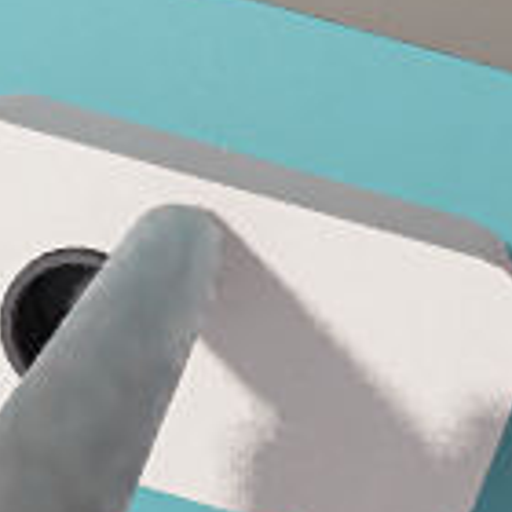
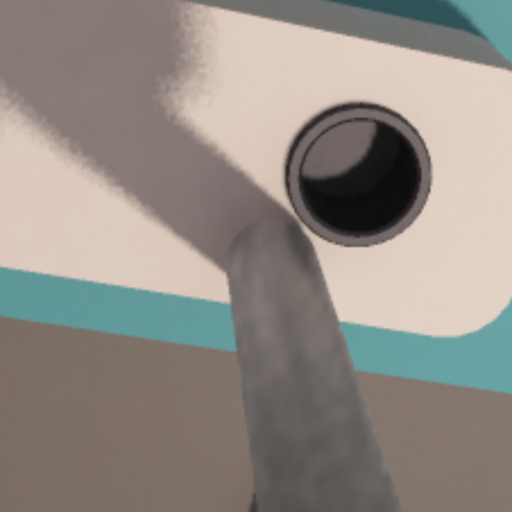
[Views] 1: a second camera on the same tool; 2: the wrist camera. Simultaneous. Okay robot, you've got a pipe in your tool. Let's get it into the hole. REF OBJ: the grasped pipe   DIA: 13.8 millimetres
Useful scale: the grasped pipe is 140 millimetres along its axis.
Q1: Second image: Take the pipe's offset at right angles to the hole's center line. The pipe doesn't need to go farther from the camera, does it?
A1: No, it doesn't.
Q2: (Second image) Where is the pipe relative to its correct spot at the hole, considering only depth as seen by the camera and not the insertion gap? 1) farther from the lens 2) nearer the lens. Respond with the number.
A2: 1
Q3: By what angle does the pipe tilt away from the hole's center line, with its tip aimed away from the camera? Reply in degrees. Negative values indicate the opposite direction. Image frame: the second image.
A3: 2
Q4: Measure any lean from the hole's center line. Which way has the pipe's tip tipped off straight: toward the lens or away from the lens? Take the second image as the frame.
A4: Away from the lens, by 2°.
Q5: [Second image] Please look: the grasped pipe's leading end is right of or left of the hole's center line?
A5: left
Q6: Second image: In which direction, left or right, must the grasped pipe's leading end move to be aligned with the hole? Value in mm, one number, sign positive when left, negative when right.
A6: -16.6
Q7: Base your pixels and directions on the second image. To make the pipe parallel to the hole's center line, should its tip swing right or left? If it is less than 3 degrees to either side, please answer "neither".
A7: neither
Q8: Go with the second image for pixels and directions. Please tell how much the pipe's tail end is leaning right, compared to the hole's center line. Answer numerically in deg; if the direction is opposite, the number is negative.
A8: 1
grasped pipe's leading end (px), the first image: (174, 255)
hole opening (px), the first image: (75, 330)
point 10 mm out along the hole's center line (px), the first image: (62, 348)
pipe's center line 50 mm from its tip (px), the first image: (113, 367)
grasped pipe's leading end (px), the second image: (271, 263)
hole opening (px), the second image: (360, 178)
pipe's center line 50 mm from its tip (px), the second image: (302, 398)
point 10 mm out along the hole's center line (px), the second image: (369, 198)
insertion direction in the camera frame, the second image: [-0.17, -0.39, 0.90]
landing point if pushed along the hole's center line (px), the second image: (270, 255)
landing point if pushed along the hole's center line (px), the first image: (177, 250)
